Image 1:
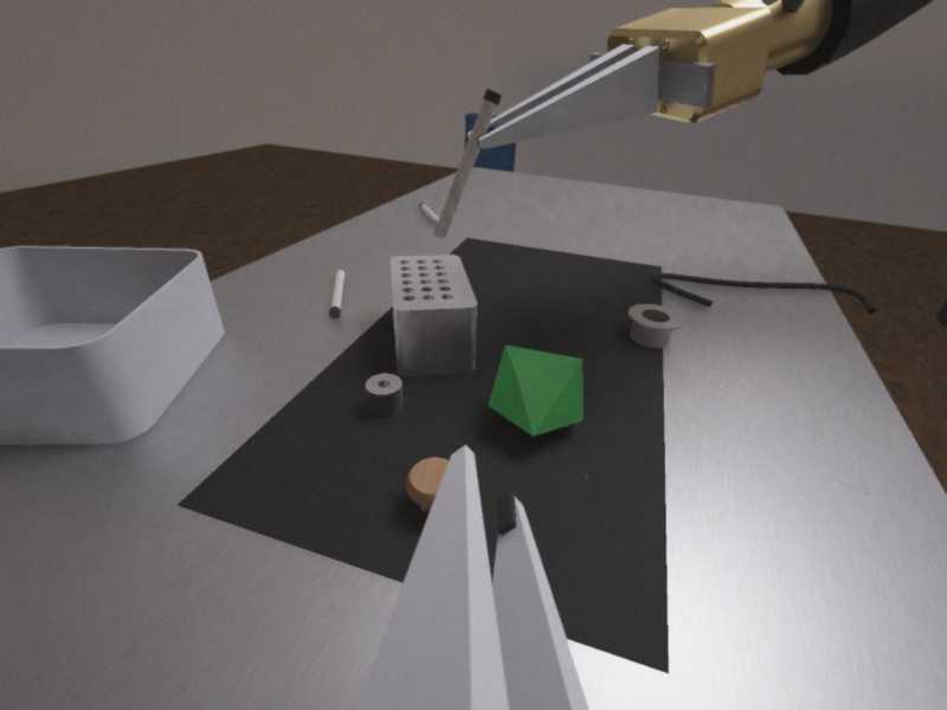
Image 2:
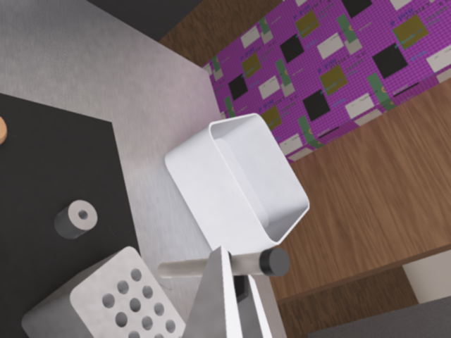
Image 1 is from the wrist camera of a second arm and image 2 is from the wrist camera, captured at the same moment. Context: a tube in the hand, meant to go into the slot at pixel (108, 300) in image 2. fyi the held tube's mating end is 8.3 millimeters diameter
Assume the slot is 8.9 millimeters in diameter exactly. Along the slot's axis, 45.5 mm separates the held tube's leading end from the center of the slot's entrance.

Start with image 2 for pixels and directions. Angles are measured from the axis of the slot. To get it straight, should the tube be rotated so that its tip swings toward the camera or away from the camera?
Toward the camera

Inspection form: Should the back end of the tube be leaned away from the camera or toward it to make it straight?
The back end should be leaned 20° away from the camera.

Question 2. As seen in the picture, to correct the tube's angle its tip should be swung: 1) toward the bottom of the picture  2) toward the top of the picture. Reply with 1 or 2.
1

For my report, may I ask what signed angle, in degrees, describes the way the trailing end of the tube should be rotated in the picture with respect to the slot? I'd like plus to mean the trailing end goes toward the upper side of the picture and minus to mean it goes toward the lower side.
+9°

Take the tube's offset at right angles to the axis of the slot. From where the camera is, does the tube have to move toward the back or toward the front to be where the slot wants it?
front

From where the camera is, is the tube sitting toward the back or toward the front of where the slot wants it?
back
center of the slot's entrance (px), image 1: (447, 296)
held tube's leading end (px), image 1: (438, 236)
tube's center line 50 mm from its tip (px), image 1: (467, 163)
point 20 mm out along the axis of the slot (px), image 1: (447, 271)
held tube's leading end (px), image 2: (163, 270)
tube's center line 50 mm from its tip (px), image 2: (214, 266)
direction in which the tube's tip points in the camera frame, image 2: [-0.58, 0.24, 0.78]
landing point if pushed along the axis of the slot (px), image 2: (113, 292)
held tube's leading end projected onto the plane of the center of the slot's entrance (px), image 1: (439, 297)

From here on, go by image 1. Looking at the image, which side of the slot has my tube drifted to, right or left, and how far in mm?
Left, 6 mm

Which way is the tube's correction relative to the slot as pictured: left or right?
Right
